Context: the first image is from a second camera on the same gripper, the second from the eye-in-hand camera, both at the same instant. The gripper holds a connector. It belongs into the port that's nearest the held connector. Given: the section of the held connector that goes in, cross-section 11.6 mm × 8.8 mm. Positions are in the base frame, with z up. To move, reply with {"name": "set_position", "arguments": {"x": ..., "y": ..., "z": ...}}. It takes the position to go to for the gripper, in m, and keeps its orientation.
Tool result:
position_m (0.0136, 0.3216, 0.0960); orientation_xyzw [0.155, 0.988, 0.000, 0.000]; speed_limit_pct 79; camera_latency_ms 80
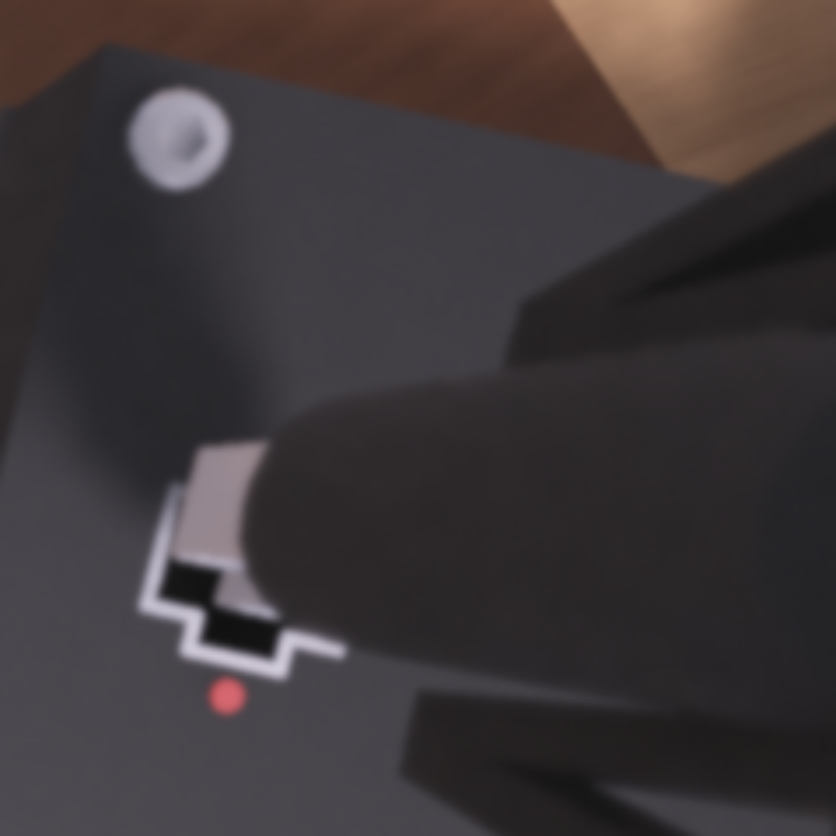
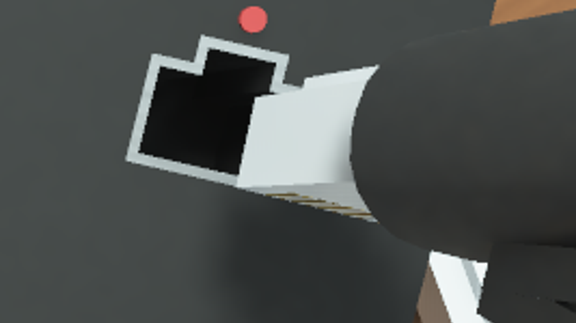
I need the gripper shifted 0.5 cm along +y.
{"name": "set_position", "arguments": {"x": 0.0136, "y": 0.3266, "z": 0.0960}}
